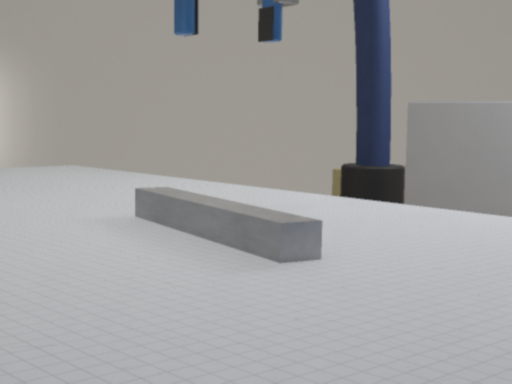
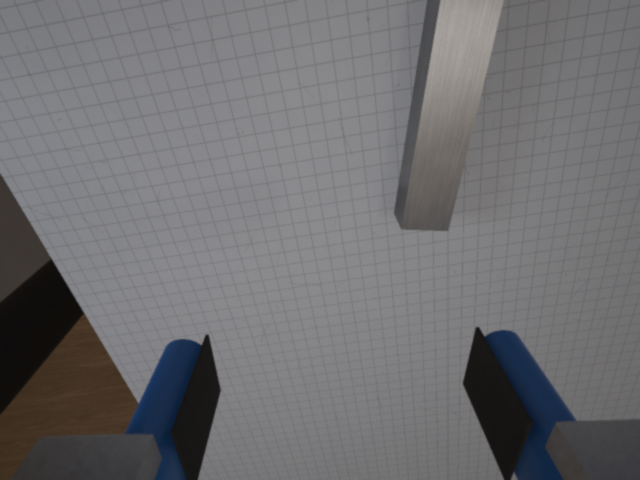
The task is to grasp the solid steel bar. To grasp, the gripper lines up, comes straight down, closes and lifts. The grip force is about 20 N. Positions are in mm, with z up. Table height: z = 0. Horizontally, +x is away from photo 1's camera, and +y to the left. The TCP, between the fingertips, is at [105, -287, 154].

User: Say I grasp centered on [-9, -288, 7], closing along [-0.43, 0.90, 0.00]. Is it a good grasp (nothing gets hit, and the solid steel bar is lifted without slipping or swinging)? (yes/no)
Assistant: yes
